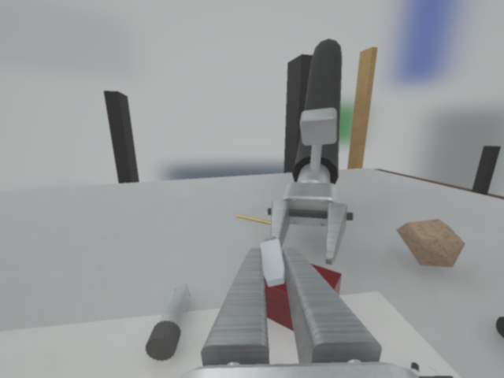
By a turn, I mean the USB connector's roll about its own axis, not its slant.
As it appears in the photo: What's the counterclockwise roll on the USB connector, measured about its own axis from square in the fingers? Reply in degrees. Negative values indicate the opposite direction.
+14
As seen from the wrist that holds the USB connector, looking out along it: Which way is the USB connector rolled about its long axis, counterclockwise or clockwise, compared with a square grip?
counterclockwise
